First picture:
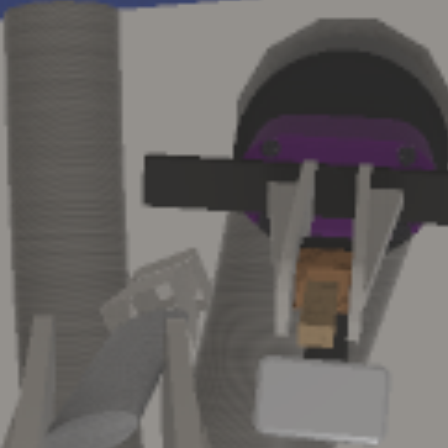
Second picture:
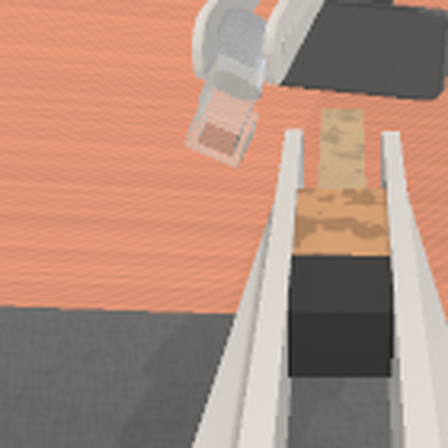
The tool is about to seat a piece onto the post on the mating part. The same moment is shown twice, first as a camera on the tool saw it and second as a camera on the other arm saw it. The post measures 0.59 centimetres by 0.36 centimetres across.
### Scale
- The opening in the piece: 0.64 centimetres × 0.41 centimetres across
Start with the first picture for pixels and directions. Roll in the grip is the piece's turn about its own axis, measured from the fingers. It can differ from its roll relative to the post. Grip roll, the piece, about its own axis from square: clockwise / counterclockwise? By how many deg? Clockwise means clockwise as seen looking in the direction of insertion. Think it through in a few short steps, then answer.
Across its leading end, its midline runs from [165, 257] to [184, 304]
Square in the fingers, that would run from [175, 256] to [173, 306]
So it's rolled about 24° counterclockwise
Final answer: 24 degrees counterclockwise

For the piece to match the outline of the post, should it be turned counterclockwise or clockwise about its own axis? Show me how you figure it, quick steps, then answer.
Across its leading end, its midline runs from [165, 257] to [184, 304]
Matched to the post, that would run from [175, 256] to [173, 306]
So it's rolled about 25° counterclockwise
Final answer: Clockwise

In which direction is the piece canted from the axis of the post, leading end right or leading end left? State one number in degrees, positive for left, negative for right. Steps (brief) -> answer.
Leading end at [174, 281]
50 mm back along its center line: [116, 384]
If it were straight, that would be at [116, 384]
The difference has a component of 0.0 px right
At about 8.57 px/mm, that's 0.0 / 8.57 = 0.0 mm
Its rear end leans asin(0.0 / 50) = 0° that way
Final answer: 0

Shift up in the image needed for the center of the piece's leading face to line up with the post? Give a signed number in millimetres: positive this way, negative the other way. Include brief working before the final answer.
Leading end at [174, 281], post at [315, 336]
Gap along the axis ≈ 26.3 mm
Pushed straight on, it lands at [195, 243]
Its miss has a component of 86.9 px up in the image
Scale that way ≈ 5.8 px/mm
Offset = 86.9 / 5.8 = 15.0 mm
Final answer: -15.0

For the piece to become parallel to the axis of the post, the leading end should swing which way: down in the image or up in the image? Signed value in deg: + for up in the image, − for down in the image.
0

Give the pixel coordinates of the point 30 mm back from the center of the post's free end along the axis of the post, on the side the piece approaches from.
[307, 392]

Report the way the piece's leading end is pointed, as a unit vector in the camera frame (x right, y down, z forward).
[0.18, -0.25, 0.95]

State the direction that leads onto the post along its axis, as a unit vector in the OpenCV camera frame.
[0.18, -0.25, 0.95]

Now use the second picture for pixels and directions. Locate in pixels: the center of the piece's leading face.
[219, 139]

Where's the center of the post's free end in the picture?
[342, 120]

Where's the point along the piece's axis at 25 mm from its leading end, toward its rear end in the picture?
[232, 88]

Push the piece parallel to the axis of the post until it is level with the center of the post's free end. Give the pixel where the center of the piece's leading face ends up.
[201, 208]

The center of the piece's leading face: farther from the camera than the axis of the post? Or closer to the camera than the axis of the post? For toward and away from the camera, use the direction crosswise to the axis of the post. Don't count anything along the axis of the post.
Farther
